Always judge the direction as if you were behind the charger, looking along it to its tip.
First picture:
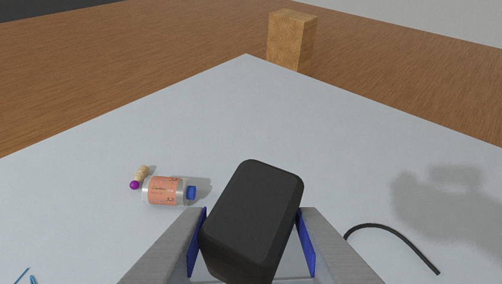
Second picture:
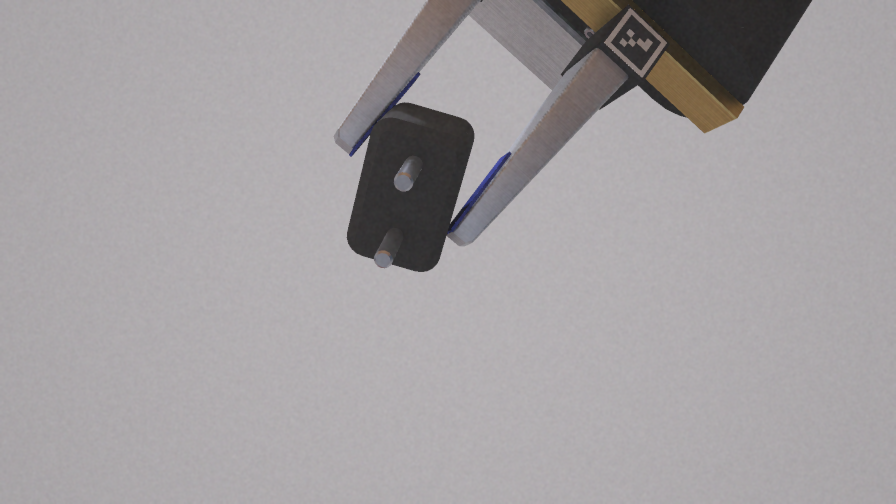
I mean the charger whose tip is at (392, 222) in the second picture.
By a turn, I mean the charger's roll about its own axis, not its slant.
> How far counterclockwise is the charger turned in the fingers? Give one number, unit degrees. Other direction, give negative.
-25

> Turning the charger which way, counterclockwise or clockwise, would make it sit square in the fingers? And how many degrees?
counterclockwise, 25°
